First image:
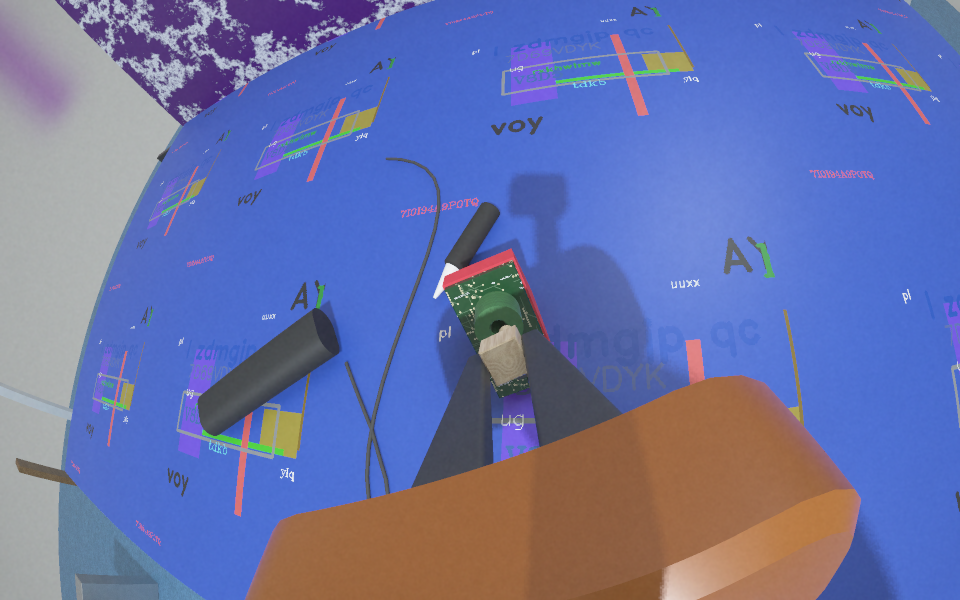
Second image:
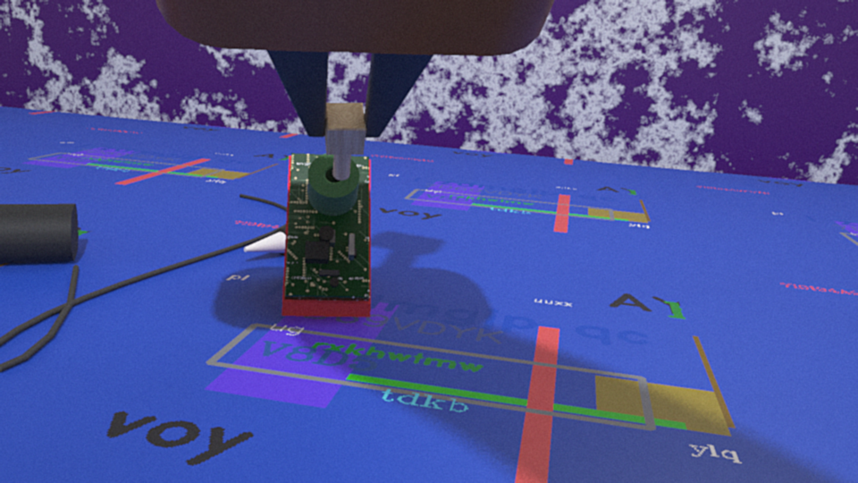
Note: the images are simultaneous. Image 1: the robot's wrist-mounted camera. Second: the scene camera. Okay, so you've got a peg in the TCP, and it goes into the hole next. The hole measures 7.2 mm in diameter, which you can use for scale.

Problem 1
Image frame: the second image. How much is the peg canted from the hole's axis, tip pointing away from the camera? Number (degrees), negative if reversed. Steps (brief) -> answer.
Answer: If it were straight, the peg would be seen about 30° from end-on
It's seen about 41° from end-on
Its rear end leans 41 - 30 = 11° further from the camera, so its tip points nearer to the camera
Answer: -11

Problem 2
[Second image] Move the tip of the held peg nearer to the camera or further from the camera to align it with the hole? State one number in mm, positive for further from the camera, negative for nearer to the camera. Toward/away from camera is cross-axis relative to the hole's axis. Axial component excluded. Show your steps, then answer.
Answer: The second image: tip at (341, 174), hole at (333, 174)
The first image: tip at (507, 332), hole at (498, 328)
Let g be the gap along the axis, d the offset away from the second image's camera, and s the offset to the right in the second image
s ≈ 3.0 mm
In the second image it looks 0.4 mm out along the axis: 0.5 g + 0.87 d - 0.01 s = 0.4
In the first image it looks 2.1 mm out along the axis: 0.46 g - 0.86 d - 0.23 s = 2.1
Solving: g = 3.4 mm, d = -1.4 mm
Answer: 1.4
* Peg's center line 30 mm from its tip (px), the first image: (506, 358)
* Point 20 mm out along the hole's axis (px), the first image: (500, 351)
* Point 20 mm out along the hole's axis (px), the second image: (335, 149)
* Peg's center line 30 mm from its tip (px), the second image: (344, 122)
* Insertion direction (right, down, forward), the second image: [-0.15, 0.42, 0.90]
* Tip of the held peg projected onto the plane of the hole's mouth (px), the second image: (340, 178)
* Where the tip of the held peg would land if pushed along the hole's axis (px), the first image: (506, 328)

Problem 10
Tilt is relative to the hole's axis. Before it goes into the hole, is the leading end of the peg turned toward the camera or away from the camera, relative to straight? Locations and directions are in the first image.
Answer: away

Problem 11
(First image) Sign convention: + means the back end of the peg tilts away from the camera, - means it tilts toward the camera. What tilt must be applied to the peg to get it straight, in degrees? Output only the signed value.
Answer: +10
